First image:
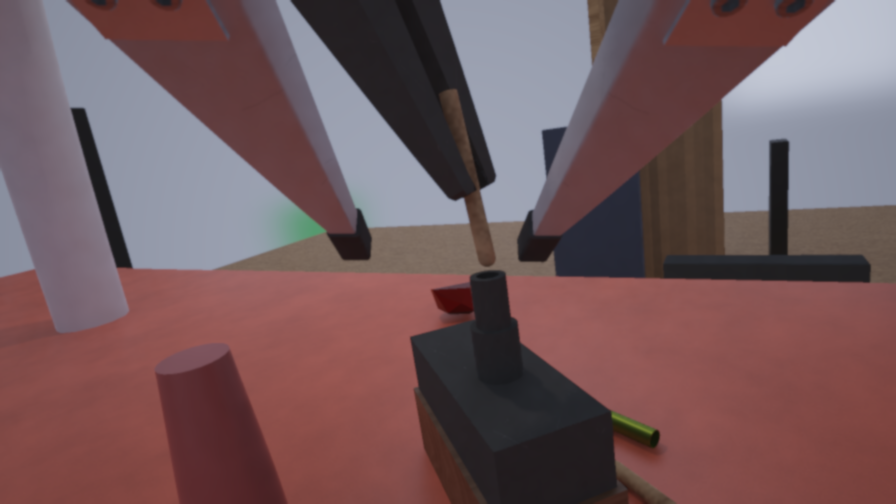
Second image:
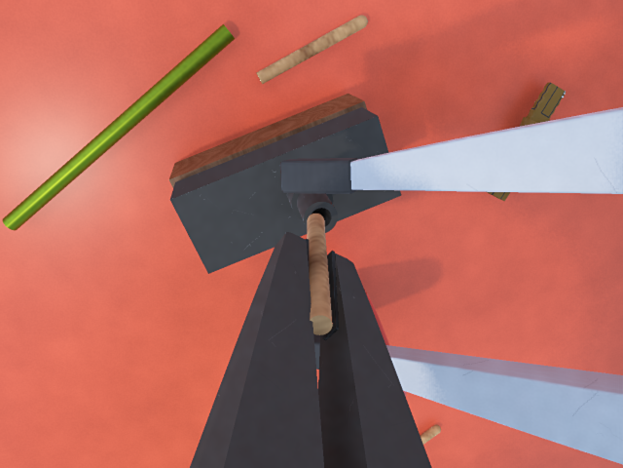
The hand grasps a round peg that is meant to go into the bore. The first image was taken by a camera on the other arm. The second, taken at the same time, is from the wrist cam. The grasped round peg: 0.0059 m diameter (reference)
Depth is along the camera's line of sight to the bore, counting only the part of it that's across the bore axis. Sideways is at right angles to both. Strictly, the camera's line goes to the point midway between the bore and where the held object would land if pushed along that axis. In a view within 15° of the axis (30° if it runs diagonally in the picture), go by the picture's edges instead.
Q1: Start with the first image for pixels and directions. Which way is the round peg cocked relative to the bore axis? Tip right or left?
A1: right
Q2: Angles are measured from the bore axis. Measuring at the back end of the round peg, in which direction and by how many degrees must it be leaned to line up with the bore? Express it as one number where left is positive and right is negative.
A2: -6°
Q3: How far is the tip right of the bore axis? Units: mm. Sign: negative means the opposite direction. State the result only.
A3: 0.8
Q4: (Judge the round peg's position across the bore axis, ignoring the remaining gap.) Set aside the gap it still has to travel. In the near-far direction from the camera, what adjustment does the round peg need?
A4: Move it nearer the camera.
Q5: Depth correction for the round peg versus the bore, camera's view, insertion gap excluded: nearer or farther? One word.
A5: nearer
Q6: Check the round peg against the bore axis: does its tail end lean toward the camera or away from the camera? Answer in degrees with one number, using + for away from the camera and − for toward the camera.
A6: 9
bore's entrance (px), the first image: [487, 275]
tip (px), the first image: [488, 266]
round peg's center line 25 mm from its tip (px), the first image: [471, 191]
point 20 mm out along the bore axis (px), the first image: [479, 214]
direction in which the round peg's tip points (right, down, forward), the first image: [0.23, 0.97, 0.06]
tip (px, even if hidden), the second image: [315, 218]
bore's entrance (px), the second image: [320, 218]
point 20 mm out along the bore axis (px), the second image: [332, 240]
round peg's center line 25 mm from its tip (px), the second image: [317, 255]
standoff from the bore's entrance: 2.2 mm
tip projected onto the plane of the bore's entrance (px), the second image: [314, 216]
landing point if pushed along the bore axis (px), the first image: [489, 273]
